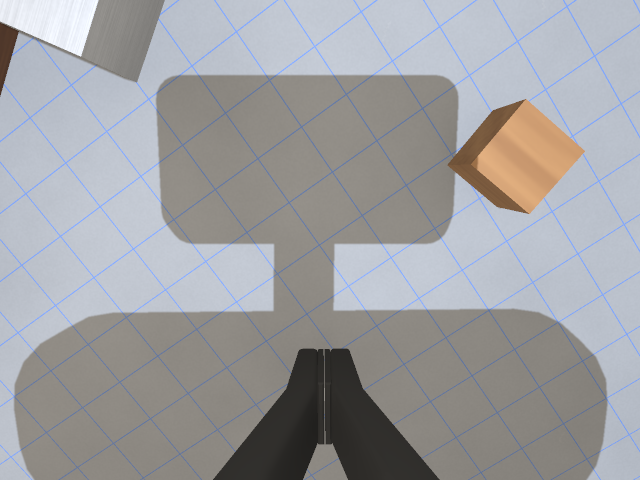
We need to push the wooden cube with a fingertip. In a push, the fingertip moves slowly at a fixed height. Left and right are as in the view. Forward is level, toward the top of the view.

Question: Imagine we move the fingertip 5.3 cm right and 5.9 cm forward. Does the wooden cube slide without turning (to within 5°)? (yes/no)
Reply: no

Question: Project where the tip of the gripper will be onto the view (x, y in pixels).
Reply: (511, 184)
